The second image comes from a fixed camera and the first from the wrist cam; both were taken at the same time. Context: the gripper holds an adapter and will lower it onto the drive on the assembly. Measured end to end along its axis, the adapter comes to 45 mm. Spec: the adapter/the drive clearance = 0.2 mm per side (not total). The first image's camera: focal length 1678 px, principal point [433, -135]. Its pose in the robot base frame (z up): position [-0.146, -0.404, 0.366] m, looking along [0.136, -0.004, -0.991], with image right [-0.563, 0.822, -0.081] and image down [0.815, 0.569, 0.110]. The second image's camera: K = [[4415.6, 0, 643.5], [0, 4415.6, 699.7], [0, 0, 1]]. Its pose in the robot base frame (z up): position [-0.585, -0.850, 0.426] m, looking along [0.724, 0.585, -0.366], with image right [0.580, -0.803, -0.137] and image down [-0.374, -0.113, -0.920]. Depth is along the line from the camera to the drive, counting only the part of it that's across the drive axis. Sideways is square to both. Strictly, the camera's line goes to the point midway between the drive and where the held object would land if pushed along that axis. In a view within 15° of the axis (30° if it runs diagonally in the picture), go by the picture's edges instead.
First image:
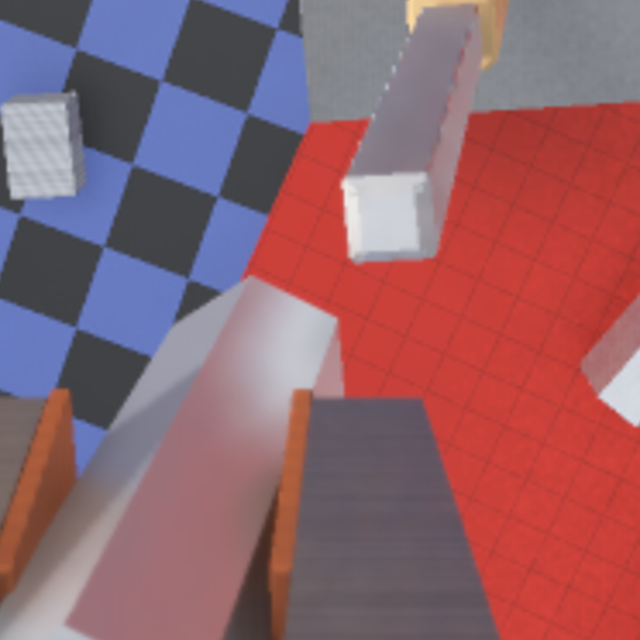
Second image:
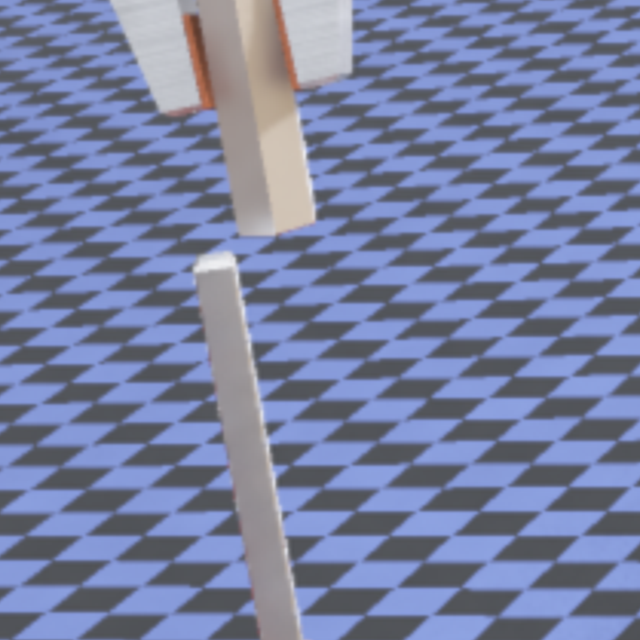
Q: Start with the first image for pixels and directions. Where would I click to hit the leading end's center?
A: [259, 367]

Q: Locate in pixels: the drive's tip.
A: [388, 222]

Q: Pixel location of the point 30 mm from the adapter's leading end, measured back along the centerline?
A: [158, 592]

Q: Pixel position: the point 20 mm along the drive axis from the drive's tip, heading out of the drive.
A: [352, 330]

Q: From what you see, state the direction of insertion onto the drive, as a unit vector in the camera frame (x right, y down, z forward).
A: [0.08, -0.11, 0.99]

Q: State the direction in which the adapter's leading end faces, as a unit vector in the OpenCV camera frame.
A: [0.08, -0.11, 0.99]

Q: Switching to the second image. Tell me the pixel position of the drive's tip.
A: [212, 256]

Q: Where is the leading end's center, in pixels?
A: [277, 224]

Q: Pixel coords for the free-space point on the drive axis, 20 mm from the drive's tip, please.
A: [189, 130]

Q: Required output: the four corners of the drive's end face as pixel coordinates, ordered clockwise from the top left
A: [196, 254], [229, 249], [229, 258], [195, 264]

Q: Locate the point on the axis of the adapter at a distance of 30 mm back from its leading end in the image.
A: [244, 35]

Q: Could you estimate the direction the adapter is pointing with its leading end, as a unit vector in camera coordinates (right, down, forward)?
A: [0.14, 0.92, 0.37]

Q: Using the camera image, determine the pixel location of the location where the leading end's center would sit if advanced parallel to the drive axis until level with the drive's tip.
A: [278, 230]

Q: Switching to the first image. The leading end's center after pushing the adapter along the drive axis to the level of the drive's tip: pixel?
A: [262, 361]

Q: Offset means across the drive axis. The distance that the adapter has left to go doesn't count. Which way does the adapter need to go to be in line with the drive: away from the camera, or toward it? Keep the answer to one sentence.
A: It needs to go toward the camera.

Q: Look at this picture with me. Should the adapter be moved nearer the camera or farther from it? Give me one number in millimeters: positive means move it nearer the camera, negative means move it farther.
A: +13.2 mm
